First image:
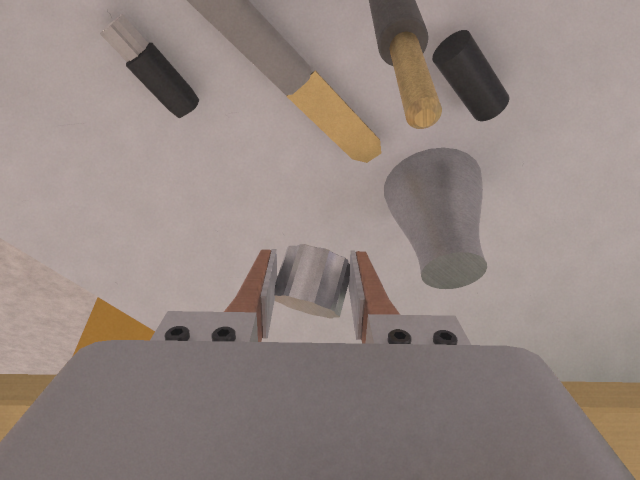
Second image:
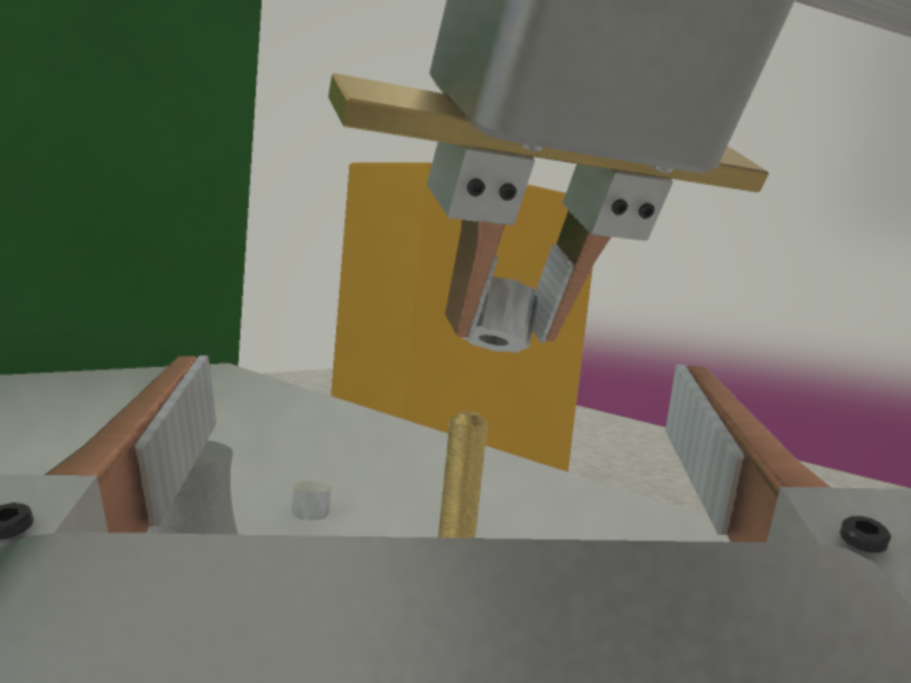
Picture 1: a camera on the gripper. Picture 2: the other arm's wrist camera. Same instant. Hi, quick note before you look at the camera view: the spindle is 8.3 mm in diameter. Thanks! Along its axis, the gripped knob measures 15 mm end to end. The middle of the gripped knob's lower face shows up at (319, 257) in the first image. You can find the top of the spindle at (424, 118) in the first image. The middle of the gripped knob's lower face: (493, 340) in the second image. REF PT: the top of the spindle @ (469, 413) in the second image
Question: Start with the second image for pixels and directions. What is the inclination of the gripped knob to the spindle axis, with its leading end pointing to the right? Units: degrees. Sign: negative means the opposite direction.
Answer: -5
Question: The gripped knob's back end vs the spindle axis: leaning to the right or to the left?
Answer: Right
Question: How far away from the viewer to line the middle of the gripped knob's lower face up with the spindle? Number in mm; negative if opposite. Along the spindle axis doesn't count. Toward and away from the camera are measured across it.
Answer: -45.4
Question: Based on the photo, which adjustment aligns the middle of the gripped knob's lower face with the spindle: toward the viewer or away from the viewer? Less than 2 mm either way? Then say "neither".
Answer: Toward
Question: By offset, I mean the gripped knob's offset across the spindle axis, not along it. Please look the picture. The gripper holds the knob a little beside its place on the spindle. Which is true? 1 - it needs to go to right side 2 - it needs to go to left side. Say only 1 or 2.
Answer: 2
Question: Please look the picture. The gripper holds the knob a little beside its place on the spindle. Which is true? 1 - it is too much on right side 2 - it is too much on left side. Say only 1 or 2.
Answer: 1
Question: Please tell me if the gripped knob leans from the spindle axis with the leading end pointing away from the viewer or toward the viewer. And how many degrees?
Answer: Toward, 24°
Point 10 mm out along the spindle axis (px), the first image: (432, 145)
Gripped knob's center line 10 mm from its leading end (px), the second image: (500, 306)
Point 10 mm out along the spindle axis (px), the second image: (474, 367)
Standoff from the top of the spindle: 11.0 mm
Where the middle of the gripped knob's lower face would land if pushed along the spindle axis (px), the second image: (489, 379)
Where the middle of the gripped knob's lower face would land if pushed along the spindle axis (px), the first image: (320, 229)
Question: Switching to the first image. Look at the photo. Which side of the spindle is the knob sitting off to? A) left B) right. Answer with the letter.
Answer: A
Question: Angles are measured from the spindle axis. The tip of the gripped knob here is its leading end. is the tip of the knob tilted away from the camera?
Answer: no
